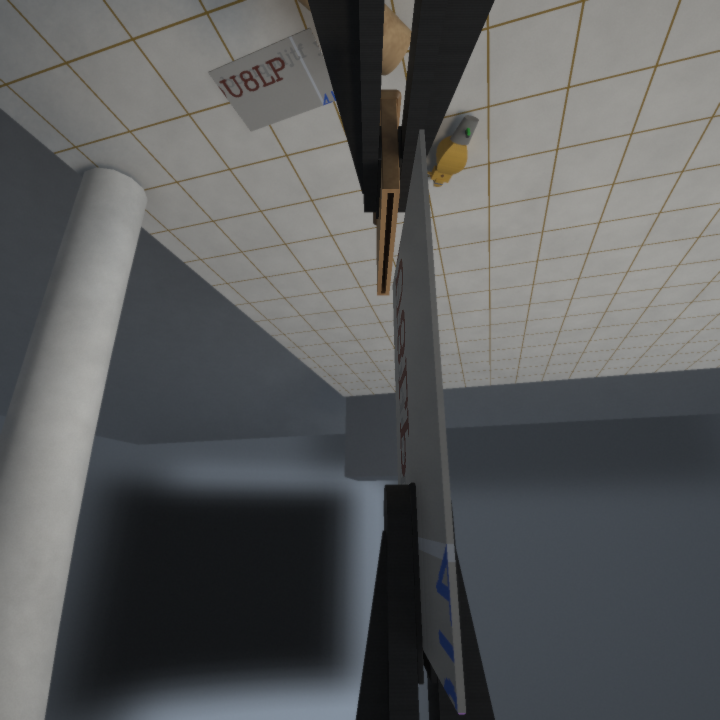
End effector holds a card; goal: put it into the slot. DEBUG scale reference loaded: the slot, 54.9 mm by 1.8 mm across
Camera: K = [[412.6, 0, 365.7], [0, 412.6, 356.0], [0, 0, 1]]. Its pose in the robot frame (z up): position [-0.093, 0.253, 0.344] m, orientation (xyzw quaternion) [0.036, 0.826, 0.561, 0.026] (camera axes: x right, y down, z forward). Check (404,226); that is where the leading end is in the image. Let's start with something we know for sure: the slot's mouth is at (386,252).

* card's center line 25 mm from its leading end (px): (408,317)
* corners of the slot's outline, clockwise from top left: (387,194), (394,194), (385,292), (381,292)
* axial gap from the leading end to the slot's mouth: 18.0 mm
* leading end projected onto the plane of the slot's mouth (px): (402,169)
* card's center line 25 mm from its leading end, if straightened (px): (408,317)

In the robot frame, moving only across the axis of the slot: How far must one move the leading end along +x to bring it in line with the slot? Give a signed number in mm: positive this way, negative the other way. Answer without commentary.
5.6

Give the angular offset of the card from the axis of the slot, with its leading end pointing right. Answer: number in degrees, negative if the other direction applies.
0

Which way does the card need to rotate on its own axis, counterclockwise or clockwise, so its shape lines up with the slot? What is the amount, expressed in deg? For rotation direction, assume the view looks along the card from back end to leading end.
2 degrees counterclockwise

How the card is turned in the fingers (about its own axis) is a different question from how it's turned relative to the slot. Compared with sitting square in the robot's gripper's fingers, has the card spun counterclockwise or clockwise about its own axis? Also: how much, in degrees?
1 degree clockwise

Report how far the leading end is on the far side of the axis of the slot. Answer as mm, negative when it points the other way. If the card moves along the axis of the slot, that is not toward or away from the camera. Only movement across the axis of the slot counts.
-35.3

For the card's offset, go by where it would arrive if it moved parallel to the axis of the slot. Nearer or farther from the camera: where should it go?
farther

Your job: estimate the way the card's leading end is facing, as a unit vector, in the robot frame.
[0.00, 0.00, -1.00]

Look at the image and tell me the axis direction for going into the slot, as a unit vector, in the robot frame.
[0.00, 0.00, -1.00]
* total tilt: 0 degrees
